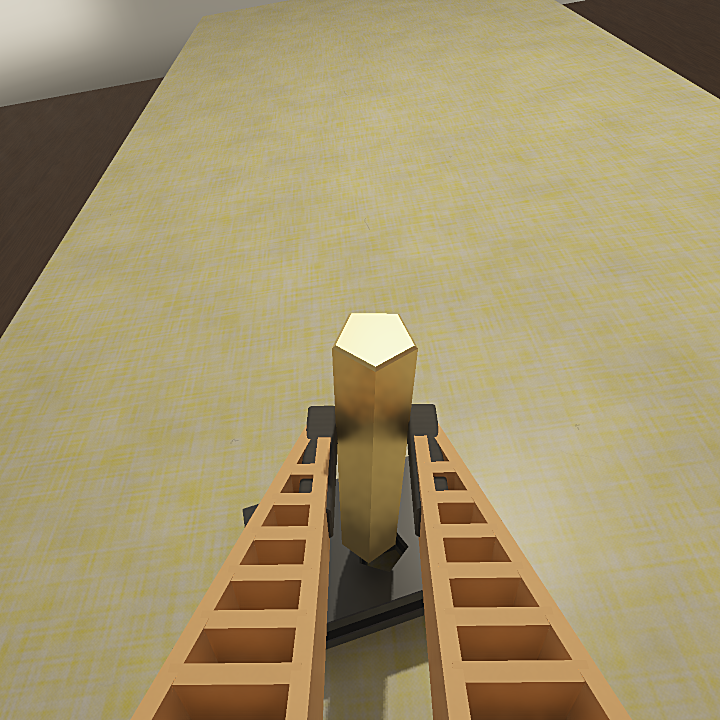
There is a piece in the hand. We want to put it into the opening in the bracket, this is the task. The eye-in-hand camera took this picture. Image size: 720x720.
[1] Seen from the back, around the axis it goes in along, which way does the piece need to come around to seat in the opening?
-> Counterclockwise
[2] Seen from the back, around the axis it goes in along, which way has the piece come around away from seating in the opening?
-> Clockwise
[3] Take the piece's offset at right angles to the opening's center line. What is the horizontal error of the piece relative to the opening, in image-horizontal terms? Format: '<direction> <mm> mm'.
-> left 4 mm
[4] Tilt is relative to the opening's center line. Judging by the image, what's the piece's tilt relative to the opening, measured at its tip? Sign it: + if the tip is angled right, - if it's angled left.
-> -7°
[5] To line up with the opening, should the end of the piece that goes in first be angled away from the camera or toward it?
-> toward
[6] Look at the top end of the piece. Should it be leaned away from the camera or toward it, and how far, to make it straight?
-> Away from the camera, 6 degrees
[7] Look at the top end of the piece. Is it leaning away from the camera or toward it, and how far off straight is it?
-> Toward the camera, 6 degrees
